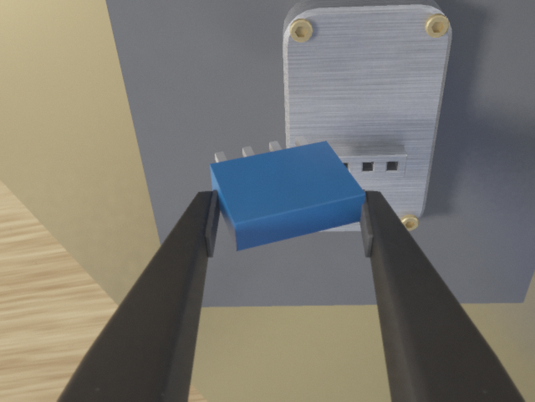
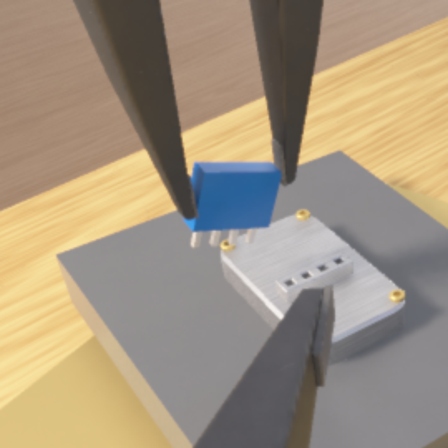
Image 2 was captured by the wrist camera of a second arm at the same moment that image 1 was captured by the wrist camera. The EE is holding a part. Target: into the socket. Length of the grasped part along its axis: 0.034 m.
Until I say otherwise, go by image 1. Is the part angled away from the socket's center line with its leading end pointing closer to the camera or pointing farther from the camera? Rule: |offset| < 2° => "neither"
Closer
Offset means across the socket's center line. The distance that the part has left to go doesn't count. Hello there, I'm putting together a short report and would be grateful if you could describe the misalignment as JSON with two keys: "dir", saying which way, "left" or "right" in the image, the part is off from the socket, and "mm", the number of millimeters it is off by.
{"dir": "left", "mm": 29}
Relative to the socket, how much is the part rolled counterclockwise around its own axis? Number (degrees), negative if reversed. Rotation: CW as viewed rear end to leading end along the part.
-1
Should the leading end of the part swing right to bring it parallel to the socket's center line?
Yes
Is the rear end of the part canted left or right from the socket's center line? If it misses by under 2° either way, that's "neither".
Right
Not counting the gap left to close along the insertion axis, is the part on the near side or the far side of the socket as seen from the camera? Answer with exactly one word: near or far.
near
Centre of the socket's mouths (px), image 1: [355, 167]
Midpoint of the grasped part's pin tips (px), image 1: [259, 147]
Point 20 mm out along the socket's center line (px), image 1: [362, 204]
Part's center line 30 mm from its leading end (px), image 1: [296, 212]
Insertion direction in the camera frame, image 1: [0.02, -0.60, 0.80]
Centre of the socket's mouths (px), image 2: [314, 271]
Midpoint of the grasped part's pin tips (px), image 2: [222, 243]
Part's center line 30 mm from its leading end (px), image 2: [237, 176]
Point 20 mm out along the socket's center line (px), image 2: [311, 231]
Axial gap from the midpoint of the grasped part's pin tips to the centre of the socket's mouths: 16 mm
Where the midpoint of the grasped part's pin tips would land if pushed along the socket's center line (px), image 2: [228, 275]
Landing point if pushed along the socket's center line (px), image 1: [262, 119]
